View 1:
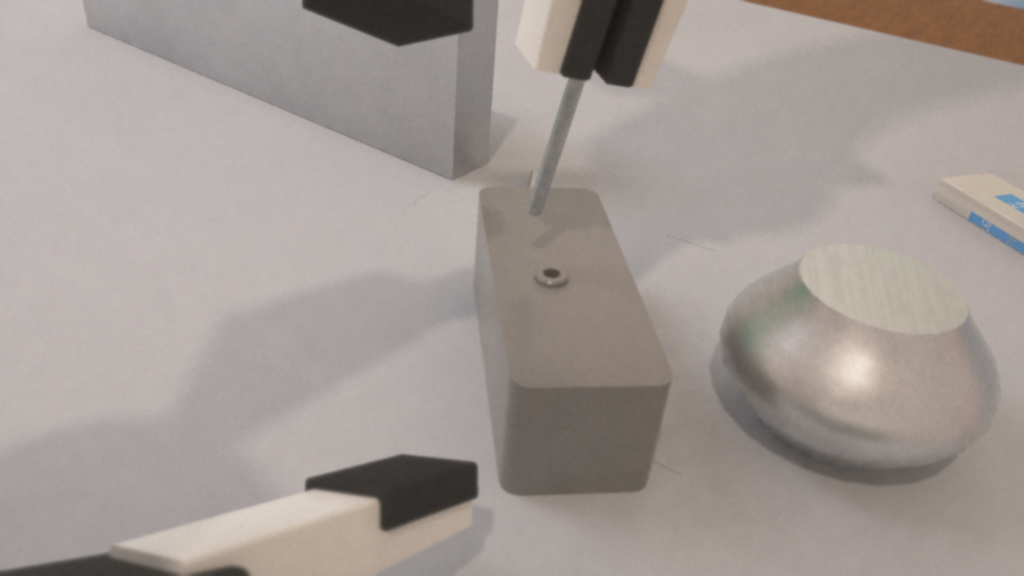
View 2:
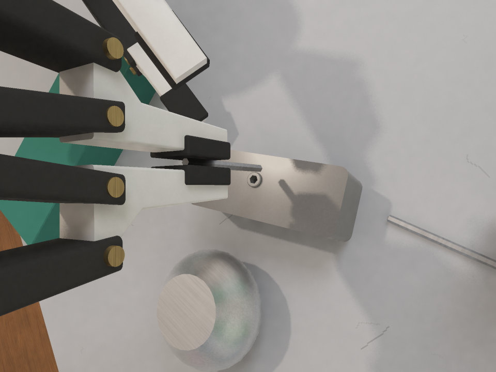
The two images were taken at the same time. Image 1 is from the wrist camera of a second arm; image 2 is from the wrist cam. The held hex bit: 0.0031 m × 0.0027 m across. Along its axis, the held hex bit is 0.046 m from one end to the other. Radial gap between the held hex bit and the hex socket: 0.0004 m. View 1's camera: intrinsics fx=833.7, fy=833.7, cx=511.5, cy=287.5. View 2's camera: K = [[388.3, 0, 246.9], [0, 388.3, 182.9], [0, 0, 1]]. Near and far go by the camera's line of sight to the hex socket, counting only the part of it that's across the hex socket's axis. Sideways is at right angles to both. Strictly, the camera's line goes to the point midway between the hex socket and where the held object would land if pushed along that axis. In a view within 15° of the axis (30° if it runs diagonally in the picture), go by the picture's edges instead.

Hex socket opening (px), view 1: (551, 273)
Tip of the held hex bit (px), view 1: (533, 212)
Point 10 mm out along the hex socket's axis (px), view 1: (557, 229)
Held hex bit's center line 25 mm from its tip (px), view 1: (571, 96)
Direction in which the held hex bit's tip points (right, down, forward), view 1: [-0.26, 0.80, 0.53]
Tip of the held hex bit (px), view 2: (259, 168)
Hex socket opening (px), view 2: (253, 179)
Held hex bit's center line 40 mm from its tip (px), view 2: (197, 163)
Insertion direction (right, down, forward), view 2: [0.47, 0.19, 0.86]
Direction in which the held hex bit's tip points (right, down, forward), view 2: [0.52, 0.01, 0.85]
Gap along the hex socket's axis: 9.8 mm
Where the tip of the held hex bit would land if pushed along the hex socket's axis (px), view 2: (269, 173)
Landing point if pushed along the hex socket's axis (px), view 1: (529, 254)
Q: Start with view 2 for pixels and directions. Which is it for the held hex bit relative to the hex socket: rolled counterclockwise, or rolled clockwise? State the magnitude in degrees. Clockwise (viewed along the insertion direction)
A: Hard to tell from this view: somewhere between 11° clockwise and 17° counterclockwise. I'd look again from closer, or from another side.
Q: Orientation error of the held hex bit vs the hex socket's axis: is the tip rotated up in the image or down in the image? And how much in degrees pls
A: Up, 11°
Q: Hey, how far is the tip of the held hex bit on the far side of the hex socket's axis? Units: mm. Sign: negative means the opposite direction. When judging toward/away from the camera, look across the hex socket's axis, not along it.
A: -5.9
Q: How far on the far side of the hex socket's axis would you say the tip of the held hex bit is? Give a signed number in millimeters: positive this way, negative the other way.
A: -5.9
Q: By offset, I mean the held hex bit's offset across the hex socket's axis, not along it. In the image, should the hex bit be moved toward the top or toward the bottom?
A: Bottom
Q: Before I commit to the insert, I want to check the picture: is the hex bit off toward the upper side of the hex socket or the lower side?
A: It's off toward the upper side in the picture.
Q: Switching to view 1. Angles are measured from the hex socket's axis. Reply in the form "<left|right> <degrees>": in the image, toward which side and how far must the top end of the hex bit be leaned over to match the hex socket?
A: left 11
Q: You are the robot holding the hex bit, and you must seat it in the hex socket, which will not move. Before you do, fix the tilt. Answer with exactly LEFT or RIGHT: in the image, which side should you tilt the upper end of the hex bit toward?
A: LEFT
